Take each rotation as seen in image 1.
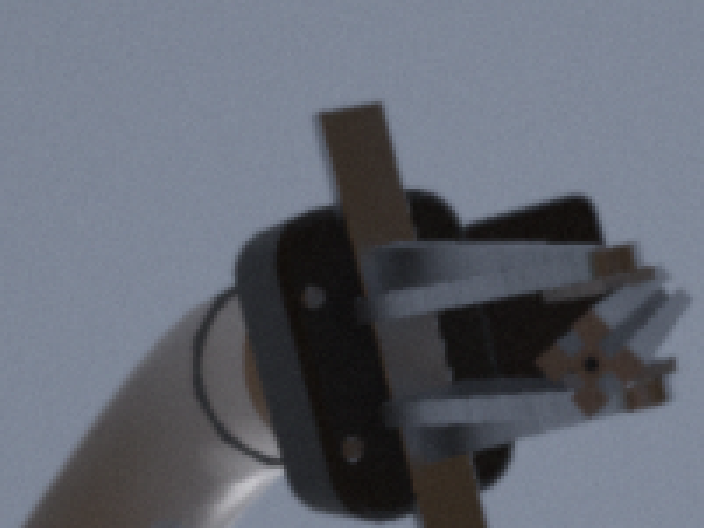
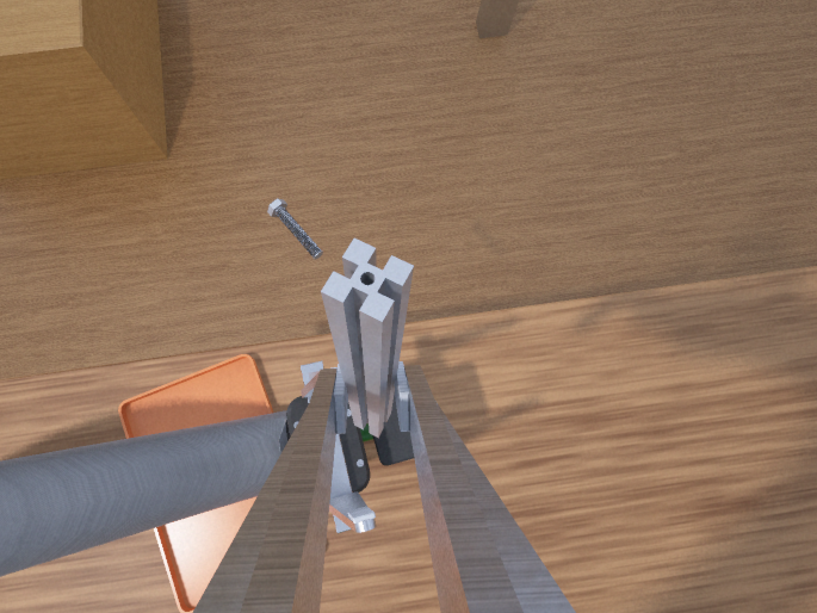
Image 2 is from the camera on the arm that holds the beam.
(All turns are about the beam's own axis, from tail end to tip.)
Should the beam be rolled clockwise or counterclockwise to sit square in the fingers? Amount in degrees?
30.2° clockwise
